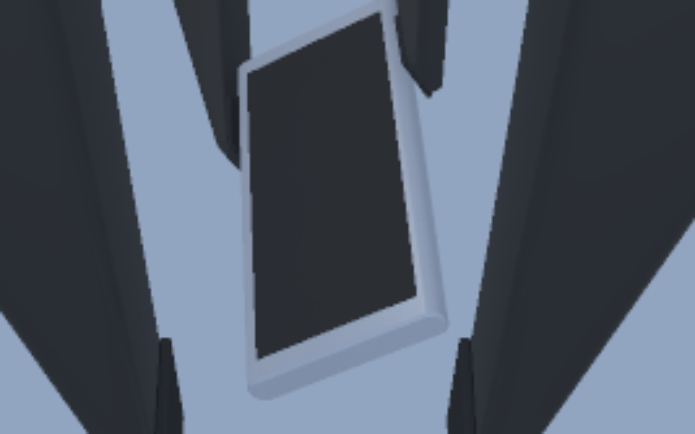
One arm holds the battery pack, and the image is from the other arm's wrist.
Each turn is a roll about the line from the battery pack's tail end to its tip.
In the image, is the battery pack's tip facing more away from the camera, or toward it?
toward
